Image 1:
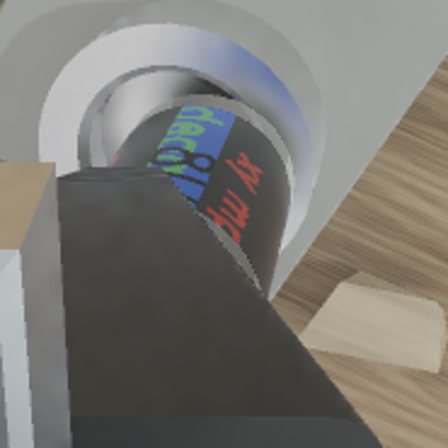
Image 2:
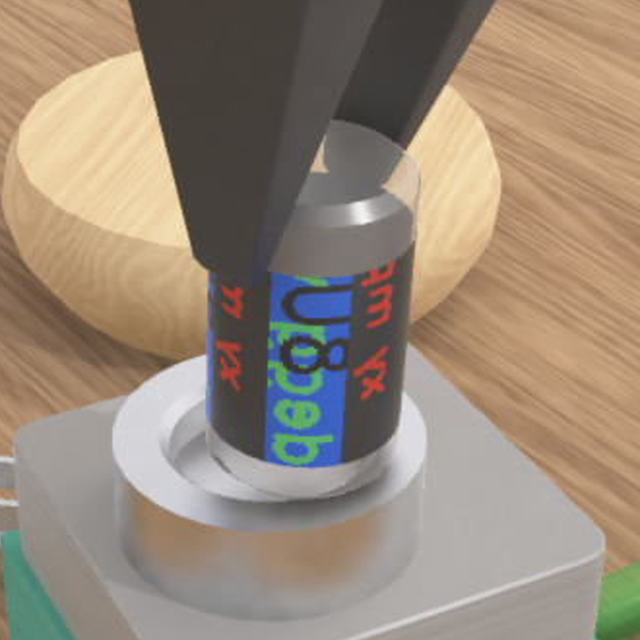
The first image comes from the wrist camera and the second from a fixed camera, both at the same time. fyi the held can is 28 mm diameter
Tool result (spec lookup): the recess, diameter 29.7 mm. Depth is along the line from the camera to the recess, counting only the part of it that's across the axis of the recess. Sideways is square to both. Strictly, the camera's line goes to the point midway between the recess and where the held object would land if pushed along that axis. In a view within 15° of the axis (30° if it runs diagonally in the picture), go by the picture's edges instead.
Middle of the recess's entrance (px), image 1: (172, 160)
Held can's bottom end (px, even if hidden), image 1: (209, 171)
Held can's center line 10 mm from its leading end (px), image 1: (196, 198)
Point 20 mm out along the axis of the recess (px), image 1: (136, 217)
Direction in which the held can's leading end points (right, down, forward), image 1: [0.17, -0.28, 0.94]
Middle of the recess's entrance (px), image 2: (269, 433)
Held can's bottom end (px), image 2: (301, 447)
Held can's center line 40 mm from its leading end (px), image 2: (313, 210)
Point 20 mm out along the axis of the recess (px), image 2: (269, 319)
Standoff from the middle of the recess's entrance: 1 mm
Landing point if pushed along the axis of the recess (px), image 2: (300, 450)
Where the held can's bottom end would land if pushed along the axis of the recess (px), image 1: (210, 169)
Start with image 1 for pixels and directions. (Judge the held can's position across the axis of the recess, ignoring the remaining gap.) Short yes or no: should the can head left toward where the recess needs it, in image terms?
Yes
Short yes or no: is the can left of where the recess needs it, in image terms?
No
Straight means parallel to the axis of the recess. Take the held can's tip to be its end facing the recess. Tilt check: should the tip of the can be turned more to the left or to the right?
right
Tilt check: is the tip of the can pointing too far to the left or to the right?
left
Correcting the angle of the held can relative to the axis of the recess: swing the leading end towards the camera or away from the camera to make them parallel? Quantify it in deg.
Towards, 1 degree
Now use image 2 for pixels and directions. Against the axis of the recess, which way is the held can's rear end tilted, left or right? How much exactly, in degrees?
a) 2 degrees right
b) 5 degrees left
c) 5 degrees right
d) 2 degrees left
a
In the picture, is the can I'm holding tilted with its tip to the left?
Yes
